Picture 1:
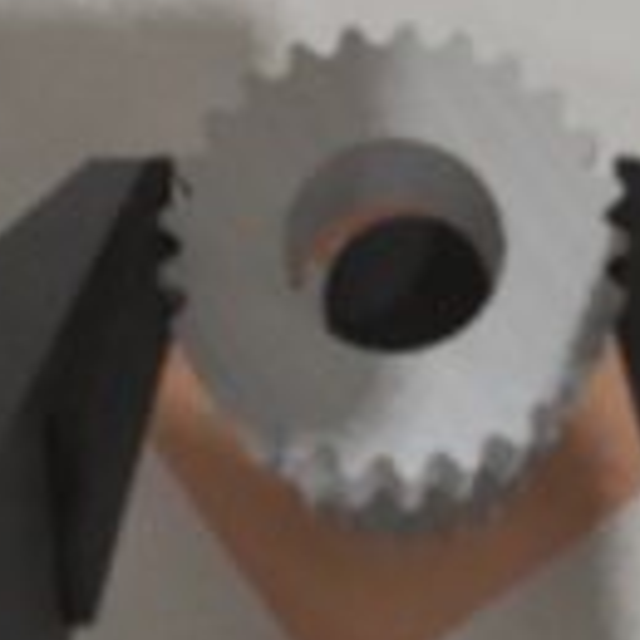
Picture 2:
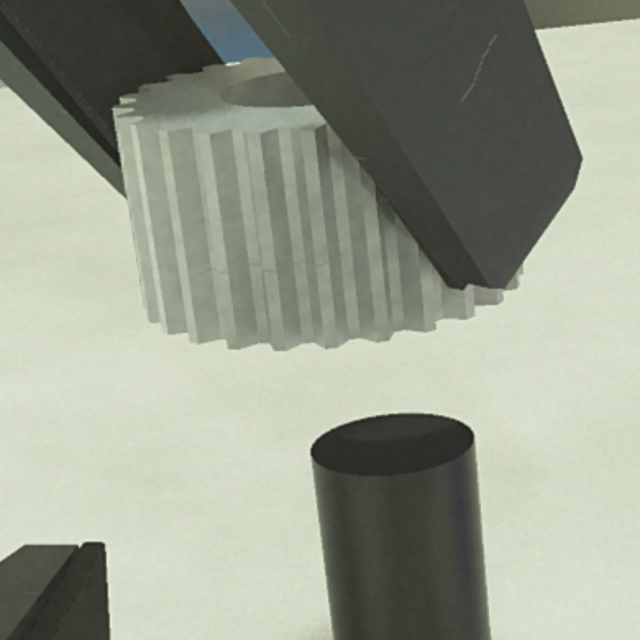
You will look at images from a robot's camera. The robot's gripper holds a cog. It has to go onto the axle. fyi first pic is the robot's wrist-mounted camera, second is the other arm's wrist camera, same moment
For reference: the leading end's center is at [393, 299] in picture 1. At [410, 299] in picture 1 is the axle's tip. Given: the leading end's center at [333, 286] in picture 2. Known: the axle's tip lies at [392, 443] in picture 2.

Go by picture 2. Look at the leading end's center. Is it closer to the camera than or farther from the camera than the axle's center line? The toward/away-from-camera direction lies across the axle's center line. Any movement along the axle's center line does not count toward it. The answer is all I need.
closer
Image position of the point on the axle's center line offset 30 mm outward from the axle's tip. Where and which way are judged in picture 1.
[414, 195]
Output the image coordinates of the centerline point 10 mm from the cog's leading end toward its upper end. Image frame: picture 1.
[394, 266]
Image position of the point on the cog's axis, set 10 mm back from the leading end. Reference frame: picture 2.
[320, 162]
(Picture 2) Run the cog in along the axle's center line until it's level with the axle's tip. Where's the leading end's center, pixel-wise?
[352, 452]
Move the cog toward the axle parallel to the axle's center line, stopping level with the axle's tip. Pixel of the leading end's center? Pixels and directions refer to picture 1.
[393, 340]
